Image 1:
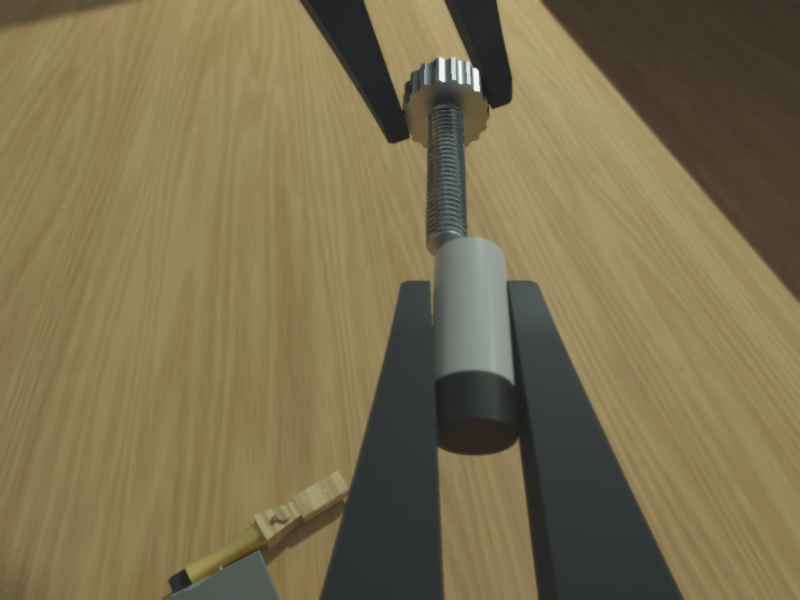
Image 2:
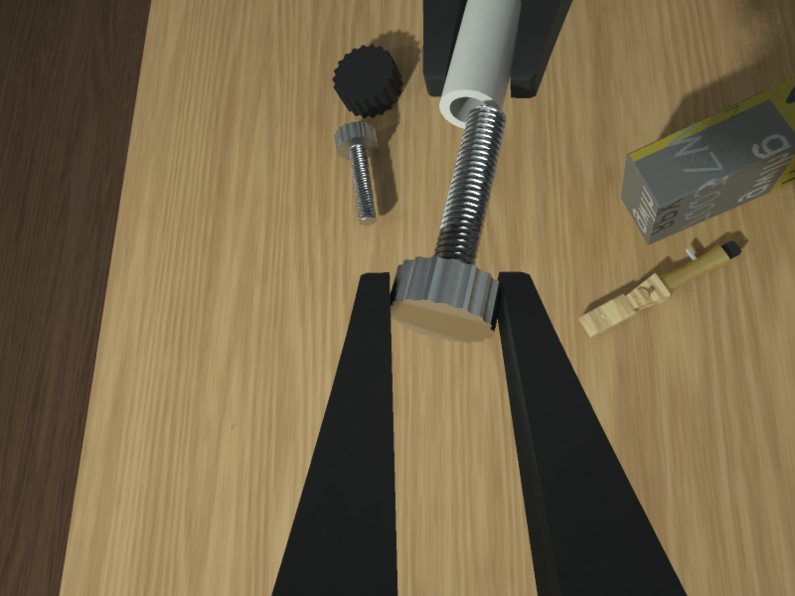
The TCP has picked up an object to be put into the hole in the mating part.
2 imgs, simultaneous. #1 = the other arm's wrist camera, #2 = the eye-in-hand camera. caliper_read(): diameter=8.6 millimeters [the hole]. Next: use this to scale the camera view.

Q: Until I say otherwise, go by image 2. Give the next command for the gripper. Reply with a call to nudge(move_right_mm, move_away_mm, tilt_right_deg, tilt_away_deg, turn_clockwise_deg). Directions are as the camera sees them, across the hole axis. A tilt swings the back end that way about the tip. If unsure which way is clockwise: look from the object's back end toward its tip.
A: nudge(-3.8, 2.2, 0, 3, 0)
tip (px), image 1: (446, 246)
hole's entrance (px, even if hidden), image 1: (469, 261)
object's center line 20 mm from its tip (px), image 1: (446, 171)
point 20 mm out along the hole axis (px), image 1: (467, 187)
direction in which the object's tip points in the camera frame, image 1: [-0.04, 0.82, -0.57]
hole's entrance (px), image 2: (469, 110)
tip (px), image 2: (487, 117)
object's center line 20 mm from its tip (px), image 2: (467, 201)
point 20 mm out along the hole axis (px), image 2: (448, 195)
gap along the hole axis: 2.3 mm
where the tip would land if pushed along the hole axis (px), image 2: (489, 108)
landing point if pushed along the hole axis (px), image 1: (446, 255)

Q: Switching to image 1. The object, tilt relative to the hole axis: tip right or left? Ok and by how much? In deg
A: 0.6 degrees right

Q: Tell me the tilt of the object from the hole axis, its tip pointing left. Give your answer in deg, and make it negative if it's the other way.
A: -0.6
